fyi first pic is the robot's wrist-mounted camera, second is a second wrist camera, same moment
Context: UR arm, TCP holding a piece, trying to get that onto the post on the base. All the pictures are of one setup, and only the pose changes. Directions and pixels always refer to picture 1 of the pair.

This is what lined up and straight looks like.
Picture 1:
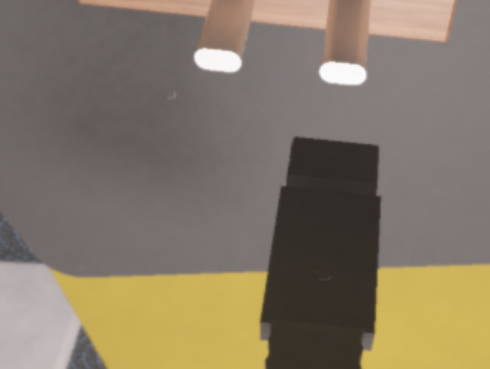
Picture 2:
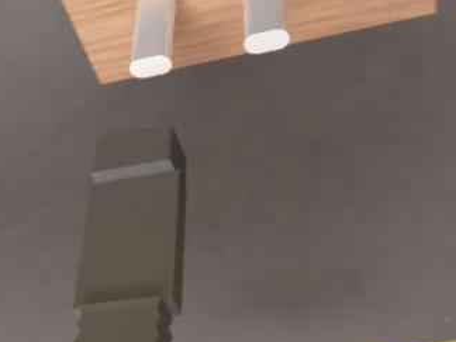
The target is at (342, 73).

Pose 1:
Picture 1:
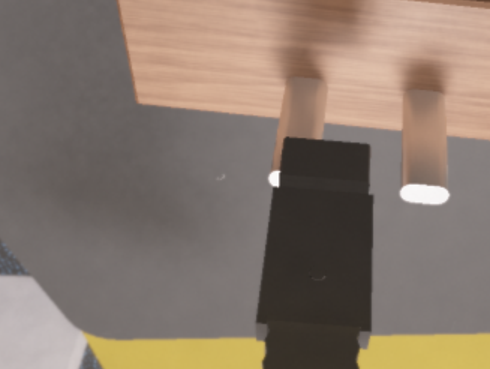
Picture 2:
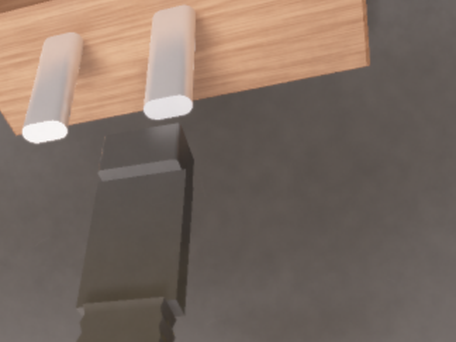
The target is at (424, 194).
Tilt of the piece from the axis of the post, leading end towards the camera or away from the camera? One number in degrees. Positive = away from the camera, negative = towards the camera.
0

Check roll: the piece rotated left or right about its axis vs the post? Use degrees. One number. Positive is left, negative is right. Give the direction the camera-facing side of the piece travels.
0

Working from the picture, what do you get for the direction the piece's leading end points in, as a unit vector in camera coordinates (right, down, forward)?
[0.05, -0.81, 0.59]

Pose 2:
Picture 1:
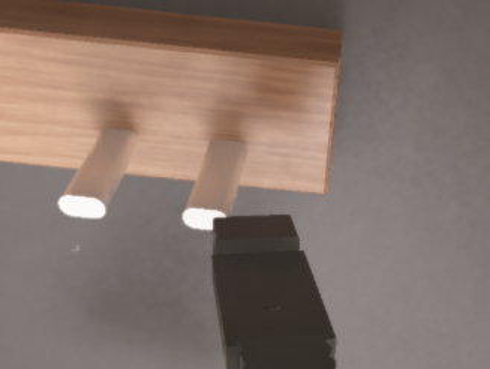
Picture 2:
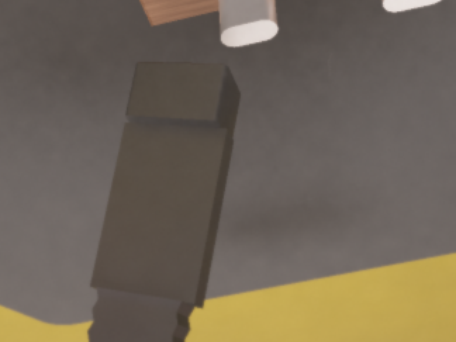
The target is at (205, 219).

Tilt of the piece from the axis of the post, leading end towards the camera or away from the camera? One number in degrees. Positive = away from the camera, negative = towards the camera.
12

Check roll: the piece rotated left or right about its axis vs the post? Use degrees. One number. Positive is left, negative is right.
0

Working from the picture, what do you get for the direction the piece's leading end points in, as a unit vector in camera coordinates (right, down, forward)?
[-0.22, -0.53, 0.82]

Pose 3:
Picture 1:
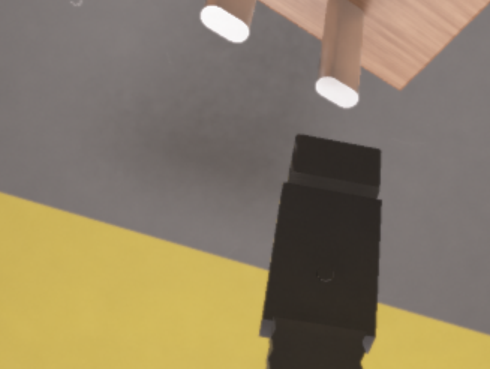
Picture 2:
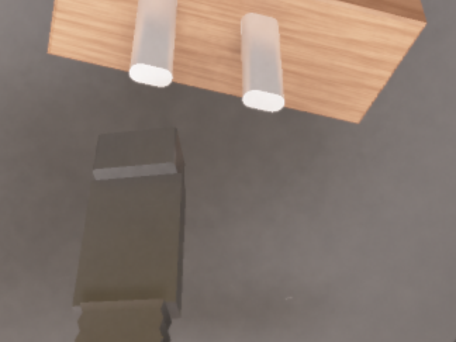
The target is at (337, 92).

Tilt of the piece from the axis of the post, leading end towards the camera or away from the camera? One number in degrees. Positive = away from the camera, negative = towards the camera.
0

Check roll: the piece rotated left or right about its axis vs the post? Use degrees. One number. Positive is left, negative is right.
24

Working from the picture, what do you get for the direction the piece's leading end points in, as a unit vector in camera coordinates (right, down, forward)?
[0.07, -0.81, 0.58]
